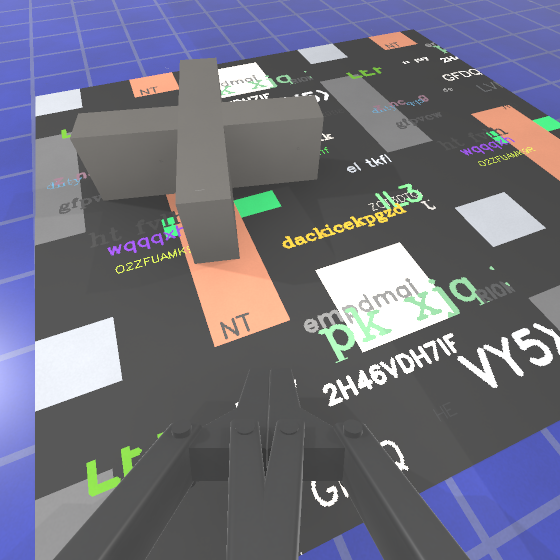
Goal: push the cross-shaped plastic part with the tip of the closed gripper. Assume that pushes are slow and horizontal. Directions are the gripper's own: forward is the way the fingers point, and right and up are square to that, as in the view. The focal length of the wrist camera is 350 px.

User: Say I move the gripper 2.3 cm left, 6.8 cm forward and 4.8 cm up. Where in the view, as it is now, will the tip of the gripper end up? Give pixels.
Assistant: (223, 203)

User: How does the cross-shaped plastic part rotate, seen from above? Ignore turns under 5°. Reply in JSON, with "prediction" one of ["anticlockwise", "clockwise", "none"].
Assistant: {"prediction": "none"}
